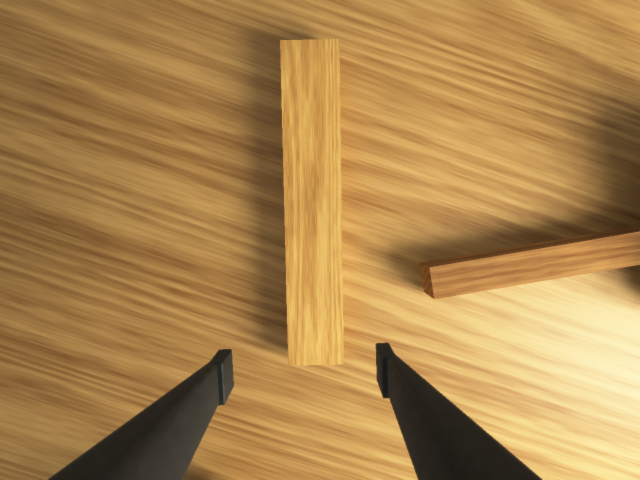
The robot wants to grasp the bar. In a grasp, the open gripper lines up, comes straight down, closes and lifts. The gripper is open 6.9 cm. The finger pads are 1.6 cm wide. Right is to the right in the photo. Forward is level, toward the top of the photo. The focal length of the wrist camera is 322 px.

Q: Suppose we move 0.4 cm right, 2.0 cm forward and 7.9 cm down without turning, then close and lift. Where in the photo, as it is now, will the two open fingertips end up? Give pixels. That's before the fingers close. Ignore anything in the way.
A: [267, 289] and [363, 286]

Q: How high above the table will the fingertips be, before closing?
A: 0.5 cm

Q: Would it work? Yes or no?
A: Yes
